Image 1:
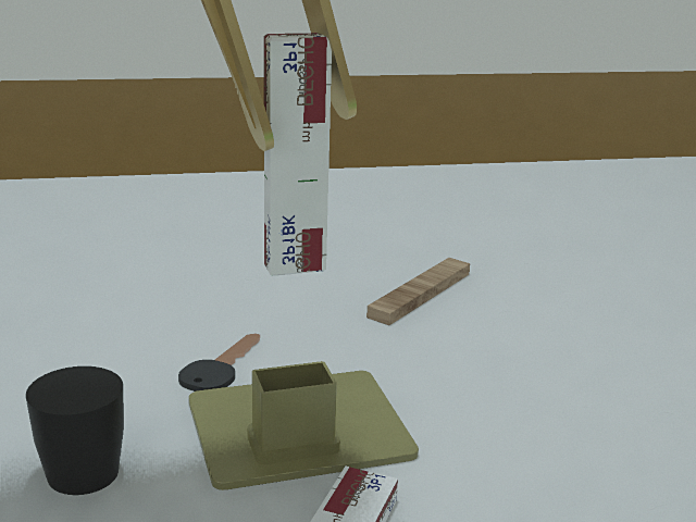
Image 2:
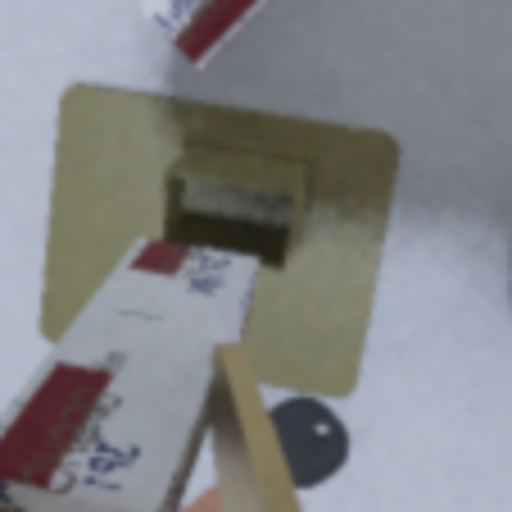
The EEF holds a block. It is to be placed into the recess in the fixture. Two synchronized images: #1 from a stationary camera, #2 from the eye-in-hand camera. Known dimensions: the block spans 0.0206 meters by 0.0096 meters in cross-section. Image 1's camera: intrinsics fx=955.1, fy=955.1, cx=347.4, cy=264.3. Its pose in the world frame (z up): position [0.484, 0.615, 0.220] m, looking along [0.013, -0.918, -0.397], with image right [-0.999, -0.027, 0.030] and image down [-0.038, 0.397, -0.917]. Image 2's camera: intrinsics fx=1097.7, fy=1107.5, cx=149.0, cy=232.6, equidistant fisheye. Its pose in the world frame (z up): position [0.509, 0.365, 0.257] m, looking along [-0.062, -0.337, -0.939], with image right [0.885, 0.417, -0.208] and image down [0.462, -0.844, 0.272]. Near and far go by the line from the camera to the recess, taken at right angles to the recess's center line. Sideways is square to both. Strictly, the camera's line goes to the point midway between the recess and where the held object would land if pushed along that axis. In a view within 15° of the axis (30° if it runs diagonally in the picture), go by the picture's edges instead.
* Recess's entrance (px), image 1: (293, 376)
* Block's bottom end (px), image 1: (295, 269)
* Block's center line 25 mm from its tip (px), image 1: (295, 204)
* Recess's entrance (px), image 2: (226, 222)
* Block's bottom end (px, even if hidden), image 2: (196, 273)
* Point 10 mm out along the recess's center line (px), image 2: (220, 235)
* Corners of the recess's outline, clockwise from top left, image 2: (169, 175), (295, 196), (283, 269), (160, 247)
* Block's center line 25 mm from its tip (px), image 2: (168, 324)
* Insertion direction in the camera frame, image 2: [0.21, -0.27, 0.94]
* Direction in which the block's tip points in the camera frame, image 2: [0.21, -0.27, 0.94]
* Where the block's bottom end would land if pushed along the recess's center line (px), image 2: (234, 204)
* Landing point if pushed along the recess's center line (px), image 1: (294, 382)
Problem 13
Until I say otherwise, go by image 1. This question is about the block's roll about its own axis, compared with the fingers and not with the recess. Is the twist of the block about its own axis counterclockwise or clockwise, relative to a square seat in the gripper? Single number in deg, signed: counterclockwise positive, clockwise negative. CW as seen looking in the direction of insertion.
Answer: -7
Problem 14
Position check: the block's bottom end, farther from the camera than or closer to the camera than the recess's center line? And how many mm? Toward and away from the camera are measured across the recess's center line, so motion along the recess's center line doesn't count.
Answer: 4.4 mm closer
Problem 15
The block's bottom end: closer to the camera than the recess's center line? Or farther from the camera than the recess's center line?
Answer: Closer
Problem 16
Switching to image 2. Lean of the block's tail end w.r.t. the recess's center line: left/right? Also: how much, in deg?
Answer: 0°
